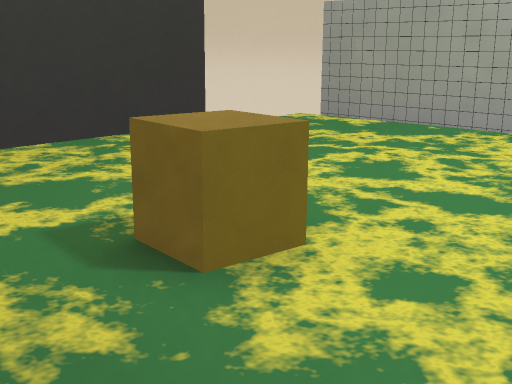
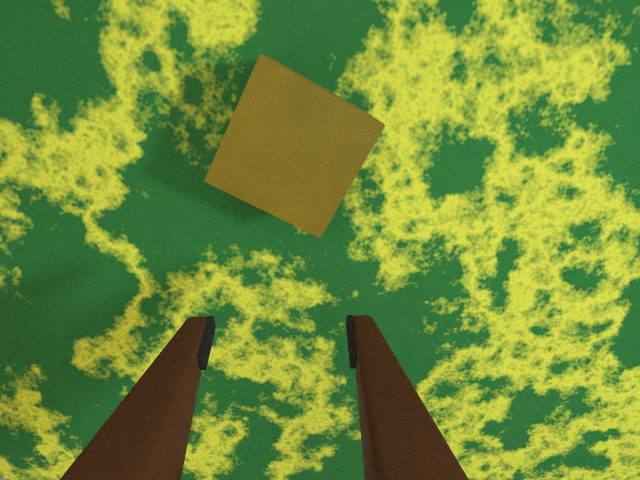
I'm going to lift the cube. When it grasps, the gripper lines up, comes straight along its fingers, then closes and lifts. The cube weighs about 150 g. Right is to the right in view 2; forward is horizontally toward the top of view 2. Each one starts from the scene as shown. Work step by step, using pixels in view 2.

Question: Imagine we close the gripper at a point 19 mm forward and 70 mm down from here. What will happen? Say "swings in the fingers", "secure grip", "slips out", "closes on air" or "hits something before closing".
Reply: Open fingertips: (242, 207) and (335, 207)
Their height above the table: 32 mm
Way in: clear.
The fingers overlap it by 24 mm from their tips.
They meet a corner or a slope.
That's too steep for friction to hold.
Answer: slips out

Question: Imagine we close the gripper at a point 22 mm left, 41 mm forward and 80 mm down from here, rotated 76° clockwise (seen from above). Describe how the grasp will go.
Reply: Open fingertips: (227, 108) and (255, 199)
Their height above the table: 22 mm
Way in: clear.
The fingers overlap it by 34 mm from their tips.
They meet a corner or a slope.
That's too steep for friction to hold.
Answer: It slips out as the fingers close.
